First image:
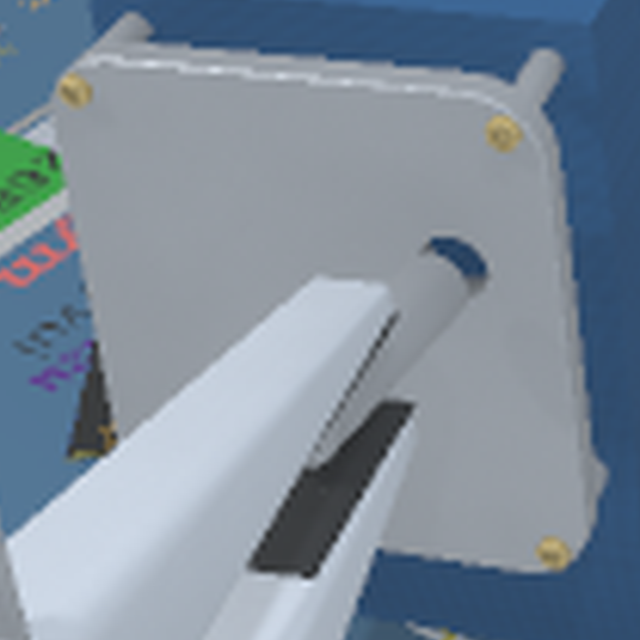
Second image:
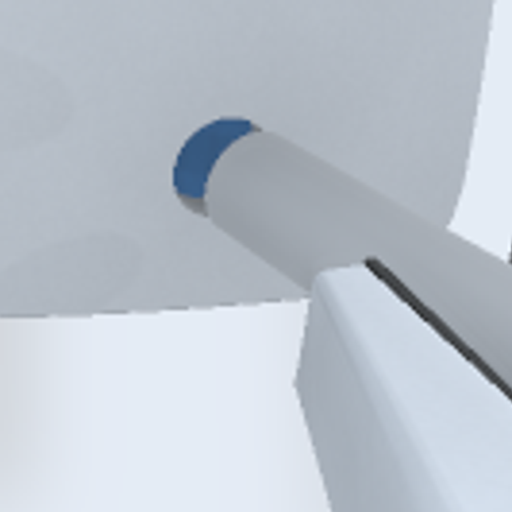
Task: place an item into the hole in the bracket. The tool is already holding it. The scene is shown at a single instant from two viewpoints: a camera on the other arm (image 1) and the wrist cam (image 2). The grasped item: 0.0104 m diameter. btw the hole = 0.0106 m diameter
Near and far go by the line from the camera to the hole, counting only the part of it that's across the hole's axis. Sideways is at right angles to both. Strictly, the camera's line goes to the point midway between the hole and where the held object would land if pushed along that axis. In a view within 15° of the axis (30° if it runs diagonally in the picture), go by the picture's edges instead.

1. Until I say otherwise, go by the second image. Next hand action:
Tilt the item's rear end 9° left and 9° closer to the camera, pivoting on its tip. Move the item 0.0009 m left. Then guide it straight in.
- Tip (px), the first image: [432, 288]
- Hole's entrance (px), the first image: [452, 268]
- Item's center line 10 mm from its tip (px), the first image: [404, 318]
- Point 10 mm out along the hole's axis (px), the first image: [426, 311]
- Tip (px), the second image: [250, 182]
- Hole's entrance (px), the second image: [223, 168]
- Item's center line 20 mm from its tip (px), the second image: [381, 266]
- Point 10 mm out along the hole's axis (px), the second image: [260, 207]
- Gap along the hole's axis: 0.0057 m
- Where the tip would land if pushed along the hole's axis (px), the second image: [229, 160]
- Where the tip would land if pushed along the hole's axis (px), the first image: [447, 264]
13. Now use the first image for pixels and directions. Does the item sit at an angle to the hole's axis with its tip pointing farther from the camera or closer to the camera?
Farther
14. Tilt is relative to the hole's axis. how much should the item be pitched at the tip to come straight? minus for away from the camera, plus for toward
+11°
